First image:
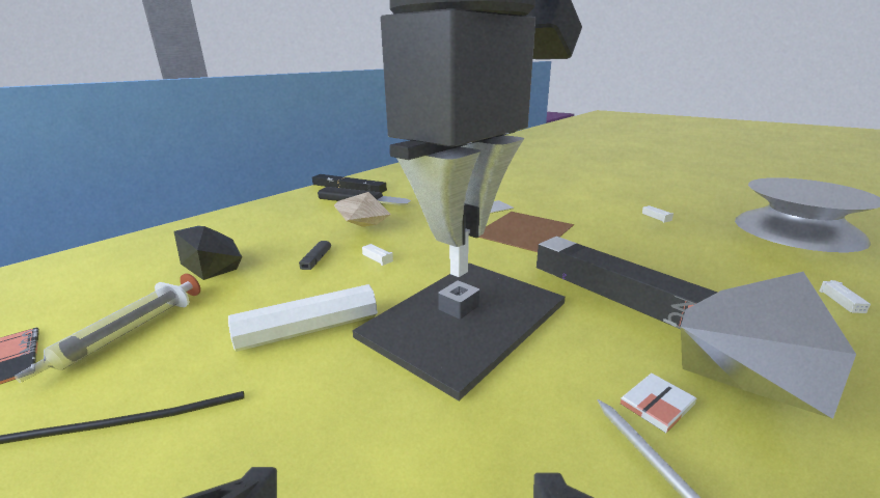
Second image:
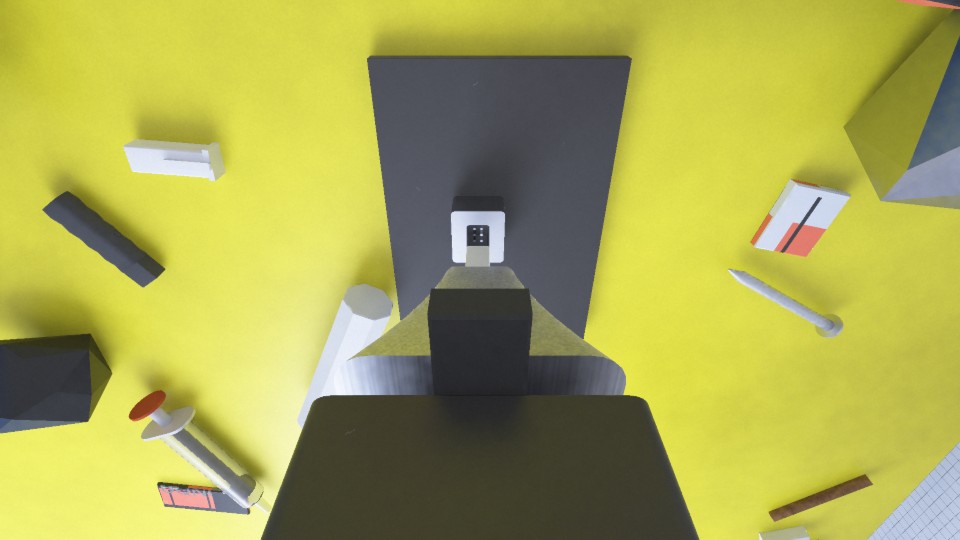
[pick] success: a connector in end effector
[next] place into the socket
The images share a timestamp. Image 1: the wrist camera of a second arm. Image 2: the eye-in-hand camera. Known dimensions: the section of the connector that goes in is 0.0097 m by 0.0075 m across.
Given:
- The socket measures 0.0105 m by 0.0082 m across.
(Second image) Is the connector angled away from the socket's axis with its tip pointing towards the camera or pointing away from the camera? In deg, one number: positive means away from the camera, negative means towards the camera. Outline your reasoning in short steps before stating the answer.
If it were straight, the connector would be seen about 33° from end-on
It's seen about 33° from end-on
Its back end leans 33 - 33 = 0°
Answer: 0

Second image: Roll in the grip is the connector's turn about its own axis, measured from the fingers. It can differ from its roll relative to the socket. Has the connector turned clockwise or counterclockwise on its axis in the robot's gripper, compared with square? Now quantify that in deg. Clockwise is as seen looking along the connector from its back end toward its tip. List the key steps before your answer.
Across its tip, its midline runs from (466, 257) to (489, 257)
Square in the fingers, that would run from (466, 257) to (489, 257)
So it's rolled about 0°
Answer: 0°
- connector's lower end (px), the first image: (459, 272)
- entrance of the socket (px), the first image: (459, 290)
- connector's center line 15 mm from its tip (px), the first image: (459, 251)
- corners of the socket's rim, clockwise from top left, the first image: (448, 292), (458, 285), (468, 289), (459, 296)
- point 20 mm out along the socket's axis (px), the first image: (459, 263)
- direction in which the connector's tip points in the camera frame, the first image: [0.01, 0.91, 0.42]
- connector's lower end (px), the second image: (477, 257)
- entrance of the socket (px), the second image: (478, 237)
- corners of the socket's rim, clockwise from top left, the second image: (466, 225), (489, 225), (489, 250), (466, 250)
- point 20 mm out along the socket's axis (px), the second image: (477, 269)
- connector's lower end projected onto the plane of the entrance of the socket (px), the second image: (478, 237)
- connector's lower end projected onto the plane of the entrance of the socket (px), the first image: (459, 290)

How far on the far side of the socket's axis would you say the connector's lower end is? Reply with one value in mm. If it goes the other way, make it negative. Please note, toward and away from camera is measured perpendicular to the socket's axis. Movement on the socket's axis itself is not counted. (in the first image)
0.0
